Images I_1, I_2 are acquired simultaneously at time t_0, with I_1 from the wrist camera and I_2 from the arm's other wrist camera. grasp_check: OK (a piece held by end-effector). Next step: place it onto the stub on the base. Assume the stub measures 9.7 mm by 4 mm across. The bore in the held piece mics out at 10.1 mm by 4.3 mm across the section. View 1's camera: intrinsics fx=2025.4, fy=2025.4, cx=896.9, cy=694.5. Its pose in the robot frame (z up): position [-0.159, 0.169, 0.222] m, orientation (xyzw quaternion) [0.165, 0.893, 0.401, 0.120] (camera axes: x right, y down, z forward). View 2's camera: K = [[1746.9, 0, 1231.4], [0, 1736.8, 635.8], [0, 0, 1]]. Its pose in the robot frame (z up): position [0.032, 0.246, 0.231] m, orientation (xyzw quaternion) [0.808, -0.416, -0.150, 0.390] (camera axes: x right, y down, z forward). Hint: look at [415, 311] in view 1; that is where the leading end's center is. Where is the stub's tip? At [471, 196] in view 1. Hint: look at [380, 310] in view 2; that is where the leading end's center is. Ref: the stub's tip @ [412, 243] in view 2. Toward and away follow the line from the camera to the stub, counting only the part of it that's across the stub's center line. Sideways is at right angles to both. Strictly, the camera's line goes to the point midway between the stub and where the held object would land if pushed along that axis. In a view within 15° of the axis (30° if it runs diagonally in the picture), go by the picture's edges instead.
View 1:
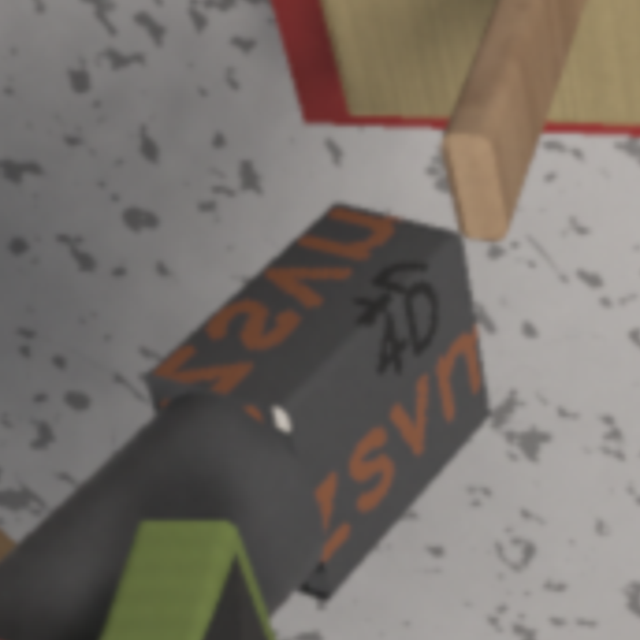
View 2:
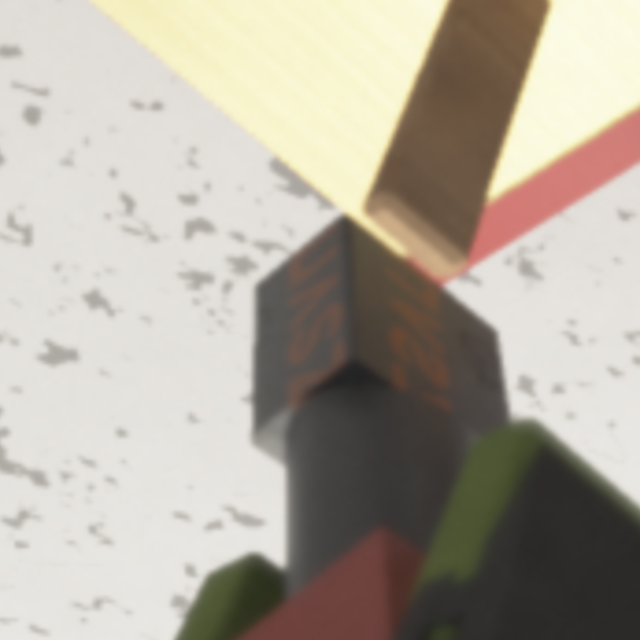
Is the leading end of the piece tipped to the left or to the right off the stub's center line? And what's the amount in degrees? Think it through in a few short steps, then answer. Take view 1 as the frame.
Leading end at [415, 311]
30 mm back along its center line: [169, 563]
If it were straight, that would be at [304, 610]
The difference has a component of 143.7 px to the left
At about 16.52 px/mm, that's 143.7 / 16.52 = 8.7 mm
Its rear end leans asin(8.7 / 30) = 17° that way, so its leading end points to the right
=> Right, 17°
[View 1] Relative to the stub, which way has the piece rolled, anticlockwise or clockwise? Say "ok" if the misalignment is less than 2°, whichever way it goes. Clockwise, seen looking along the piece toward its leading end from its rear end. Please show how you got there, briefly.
Across its leading end, its midline runs from [352, 295] to [480, 328]
Matched to the stub, that would run from [352, 296] to [479, 327]
So it's rolled about 1° clockwise
=> ok
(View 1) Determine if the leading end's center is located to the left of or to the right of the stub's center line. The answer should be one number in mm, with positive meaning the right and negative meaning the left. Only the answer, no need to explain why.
-0.9
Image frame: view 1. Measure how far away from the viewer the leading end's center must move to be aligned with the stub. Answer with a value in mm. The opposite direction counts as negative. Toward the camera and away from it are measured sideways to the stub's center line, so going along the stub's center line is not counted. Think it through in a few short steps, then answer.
View 1: leading end at [415, 311], stub at [471, 196]
View 2: leading end at [380, 310], stub at [412, 243]
Let g be the gap along the axis, d the offset away from view 1's camera, and s the offset to the right in view 1
s ≈ -0.9 mm
In view 1 it looks 9.3 mm out along the axis: 0.63 g + 0.78 d = 9.3
In view 2 it looks 6.3 mm out along the axis: 0.65 g - 0.61 d + 0.46 s = 6.3
Solving: g = 12.2 mm, d = 2.0 mm
=> -2.0
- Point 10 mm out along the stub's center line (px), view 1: [441, 277]
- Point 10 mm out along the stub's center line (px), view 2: [386, 312]
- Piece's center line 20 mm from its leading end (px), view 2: [390, 445]
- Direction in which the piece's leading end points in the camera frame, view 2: [-0.36, -0.65, 0.67]
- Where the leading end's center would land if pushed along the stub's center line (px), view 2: [412, 224]
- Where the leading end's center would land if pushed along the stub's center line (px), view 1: [453, 210]
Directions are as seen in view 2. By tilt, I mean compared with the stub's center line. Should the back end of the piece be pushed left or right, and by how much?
Left, 11°
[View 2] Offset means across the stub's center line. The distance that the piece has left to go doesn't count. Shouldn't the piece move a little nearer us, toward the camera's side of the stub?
No
